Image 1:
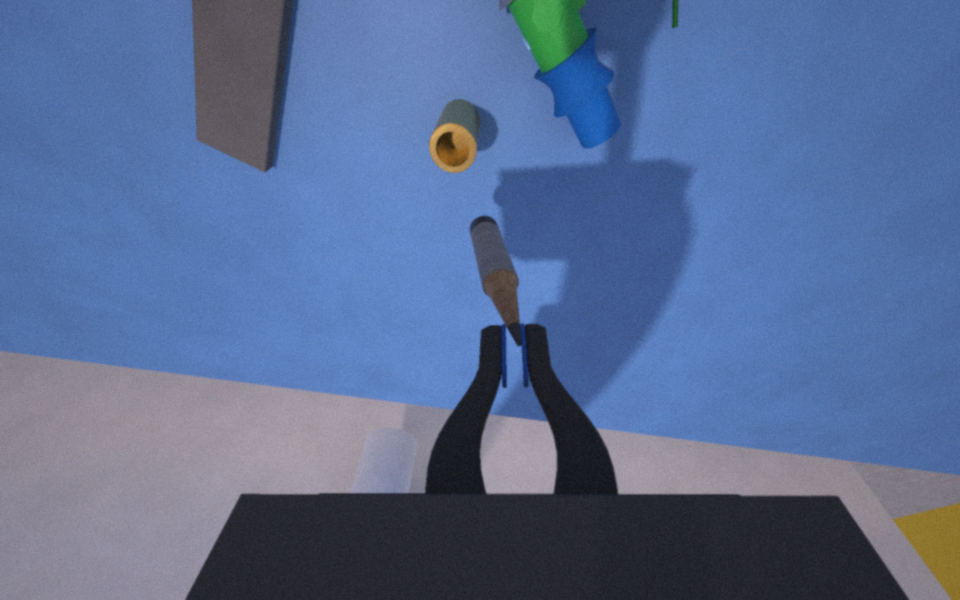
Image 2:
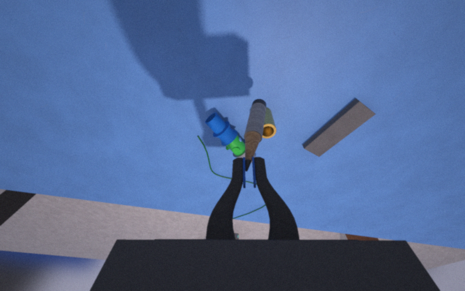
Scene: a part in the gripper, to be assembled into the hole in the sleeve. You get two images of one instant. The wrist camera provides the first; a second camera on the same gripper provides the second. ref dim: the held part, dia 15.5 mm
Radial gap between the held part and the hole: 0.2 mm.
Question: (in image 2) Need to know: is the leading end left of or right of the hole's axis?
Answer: left
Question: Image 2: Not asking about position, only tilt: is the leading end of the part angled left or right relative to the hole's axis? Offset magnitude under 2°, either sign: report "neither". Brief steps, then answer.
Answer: Leading end at [259, 105]
50 mm back along its center line: [253, 135]
If it were straight, that would be at [263, 131]
The difference has a component of 11.2 px left
At about 1.19 px/mm, that's 11.2 / 1.19 = 9.4 mm
Its back end leans asin(9.4 / 50) = 11° that way, so its leading end points right
Final answer: right
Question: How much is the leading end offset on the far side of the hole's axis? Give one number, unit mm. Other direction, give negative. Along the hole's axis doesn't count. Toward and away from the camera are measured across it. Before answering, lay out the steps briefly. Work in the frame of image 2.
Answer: Image 2: leading end at [259, 105], hole at [267, 131]
Image 1: leading end at [483, 228], hole at [452, 149]
Let g be the gap along the axis, d the offset away from image 2's camera, and s the offset to the right in image 2
s ≈ -3.5 mm
In image 2 it looks -29.6 mm out along the axis: 0.59 g + 0.81 d + 0.01 s = -29.6
In image 1 it looks 30.8 mm out along the axis: 0.34 g - 0.75 d + 0.56 s = 30.8
Solving: g = 6.1 mm, d = -40.9 mm
Final answer: -40.9
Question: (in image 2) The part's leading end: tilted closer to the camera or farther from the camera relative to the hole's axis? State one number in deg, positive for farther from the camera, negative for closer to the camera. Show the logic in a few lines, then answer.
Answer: Leading end at [259, 105]
50 mm back along its center line: [253, 135]
If it were straight, that would be at [263, 131]
The difference has a component of 2.0 px farther from the camera
At about 0.96 px/mm, that's 2.0 / 0.96 = 2.1 mm
Its back end leans asin(2.1 / 50) = 2° that way, so its leading end points closer to the camera
Final answer: -2
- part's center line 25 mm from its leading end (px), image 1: [490, 251]
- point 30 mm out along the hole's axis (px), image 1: [444, 175]
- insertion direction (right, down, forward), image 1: [0.03, -0.70, 0.72]
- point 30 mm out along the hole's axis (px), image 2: [270, 147]
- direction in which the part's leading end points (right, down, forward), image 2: [0.20, -0.71, 0.68]
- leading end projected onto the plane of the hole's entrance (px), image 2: [258, 102]
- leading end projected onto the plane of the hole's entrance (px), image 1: [483, 222]
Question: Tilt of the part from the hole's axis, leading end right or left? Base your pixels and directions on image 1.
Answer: left
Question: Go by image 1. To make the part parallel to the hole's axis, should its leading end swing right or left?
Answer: right
